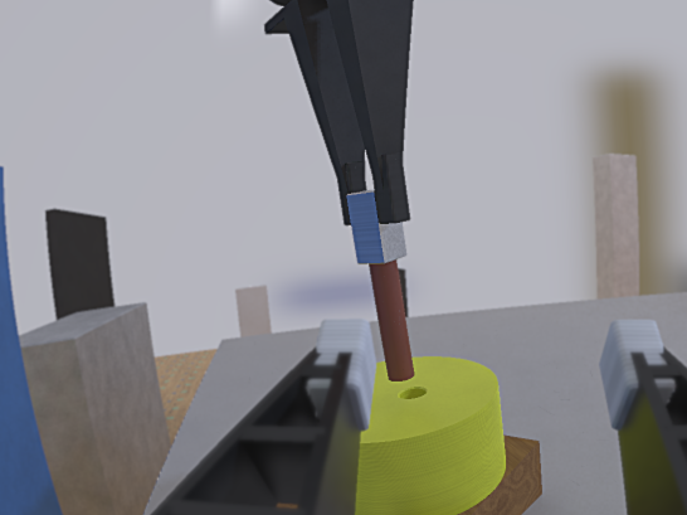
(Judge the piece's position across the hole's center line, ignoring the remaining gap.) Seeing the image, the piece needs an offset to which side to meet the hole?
The right

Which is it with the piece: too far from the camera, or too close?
Too close to the camera, 6 mm.

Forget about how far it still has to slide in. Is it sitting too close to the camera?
Yes
